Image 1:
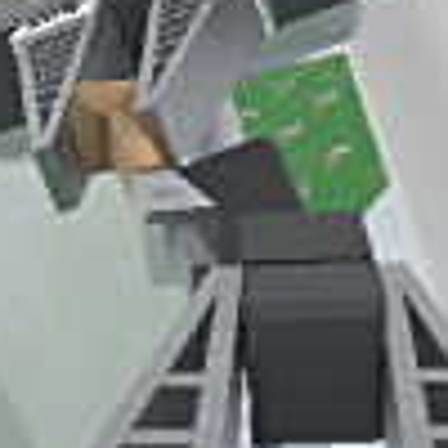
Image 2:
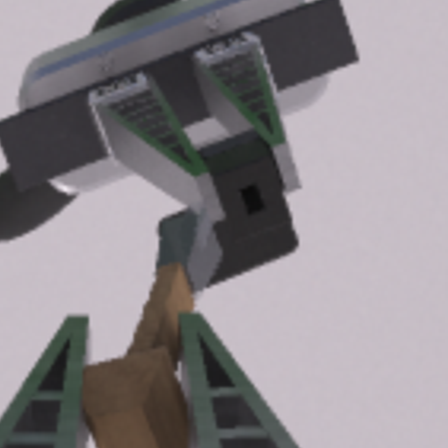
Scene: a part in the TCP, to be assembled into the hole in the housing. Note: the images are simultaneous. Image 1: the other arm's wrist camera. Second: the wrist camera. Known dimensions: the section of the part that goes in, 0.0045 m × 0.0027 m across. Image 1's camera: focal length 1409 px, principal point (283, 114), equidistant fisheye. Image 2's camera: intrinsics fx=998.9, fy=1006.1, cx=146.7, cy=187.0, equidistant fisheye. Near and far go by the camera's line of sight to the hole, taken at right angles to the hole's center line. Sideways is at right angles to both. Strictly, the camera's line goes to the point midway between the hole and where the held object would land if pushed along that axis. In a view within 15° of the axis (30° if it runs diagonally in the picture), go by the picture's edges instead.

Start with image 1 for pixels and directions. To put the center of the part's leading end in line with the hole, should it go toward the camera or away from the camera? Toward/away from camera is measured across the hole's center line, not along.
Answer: Toward

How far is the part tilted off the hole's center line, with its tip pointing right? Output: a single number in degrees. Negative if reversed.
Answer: 11

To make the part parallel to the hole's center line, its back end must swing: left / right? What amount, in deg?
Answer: Right, 11°

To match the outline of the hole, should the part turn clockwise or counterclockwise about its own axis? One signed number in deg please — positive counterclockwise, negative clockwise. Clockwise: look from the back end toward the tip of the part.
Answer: 1

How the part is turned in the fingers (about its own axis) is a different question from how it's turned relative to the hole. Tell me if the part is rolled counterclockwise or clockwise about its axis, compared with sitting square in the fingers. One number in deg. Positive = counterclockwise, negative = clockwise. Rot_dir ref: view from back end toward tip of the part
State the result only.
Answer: 19

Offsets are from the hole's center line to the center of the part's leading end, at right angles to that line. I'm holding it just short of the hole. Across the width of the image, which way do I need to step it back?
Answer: To the right.

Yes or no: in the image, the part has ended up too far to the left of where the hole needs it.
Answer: Yes
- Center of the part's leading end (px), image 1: (204, 284)
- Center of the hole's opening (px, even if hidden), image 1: (301, 275)
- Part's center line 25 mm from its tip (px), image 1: (163, 212)
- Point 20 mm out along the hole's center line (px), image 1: (291, 211)
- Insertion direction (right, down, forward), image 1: [0.05, 0.25, -0.97]
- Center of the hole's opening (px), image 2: (252, 199)
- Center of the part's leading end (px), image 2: (200, 213)
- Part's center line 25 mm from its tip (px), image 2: (183, 267)
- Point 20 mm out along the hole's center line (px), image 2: (268, 233)
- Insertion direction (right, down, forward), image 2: [-0.03, -0.26, 0.96]
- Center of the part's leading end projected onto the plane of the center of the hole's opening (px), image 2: (199, 208)
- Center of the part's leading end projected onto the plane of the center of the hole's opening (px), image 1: (203, 297)

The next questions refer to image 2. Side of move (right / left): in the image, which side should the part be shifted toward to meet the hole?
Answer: Right

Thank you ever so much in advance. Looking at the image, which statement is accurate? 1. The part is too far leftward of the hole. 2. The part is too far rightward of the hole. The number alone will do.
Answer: 1
